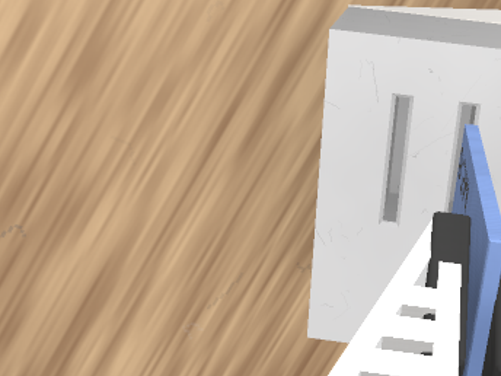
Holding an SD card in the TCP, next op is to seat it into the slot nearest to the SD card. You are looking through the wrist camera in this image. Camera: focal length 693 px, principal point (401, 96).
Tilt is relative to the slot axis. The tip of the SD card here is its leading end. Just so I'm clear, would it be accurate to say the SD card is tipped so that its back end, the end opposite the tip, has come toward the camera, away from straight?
No
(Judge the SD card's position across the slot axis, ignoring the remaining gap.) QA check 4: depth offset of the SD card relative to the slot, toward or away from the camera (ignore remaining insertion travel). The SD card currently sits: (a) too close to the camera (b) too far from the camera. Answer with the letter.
a
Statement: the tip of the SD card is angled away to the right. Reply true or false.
false
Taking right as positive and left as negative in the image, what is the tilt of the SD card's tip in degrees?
-4°
